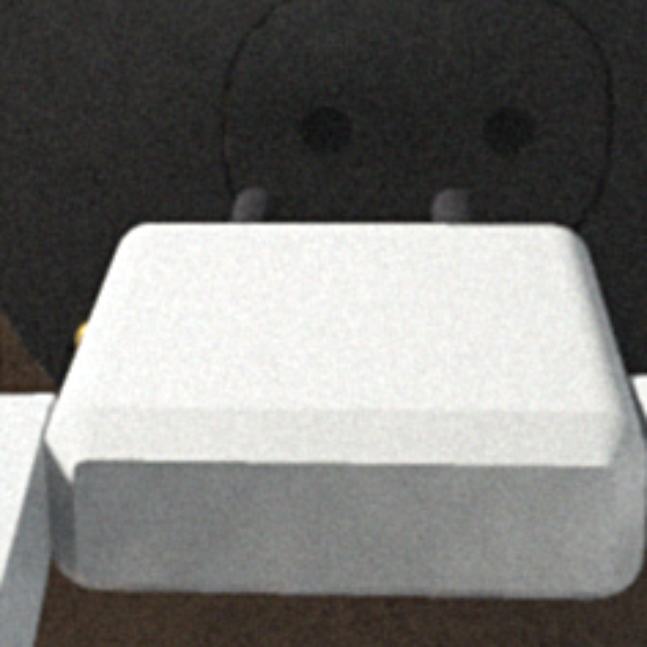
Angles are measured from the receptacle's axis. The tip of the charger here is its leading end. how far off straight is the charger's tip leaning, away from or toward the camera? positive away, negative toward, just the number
+3°
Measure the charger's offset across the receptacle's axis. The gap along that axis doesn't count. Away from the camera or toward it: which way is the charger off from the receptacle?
away
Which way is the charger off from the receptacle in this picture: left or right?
left
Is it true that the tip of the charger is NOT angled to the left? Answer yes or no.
yes
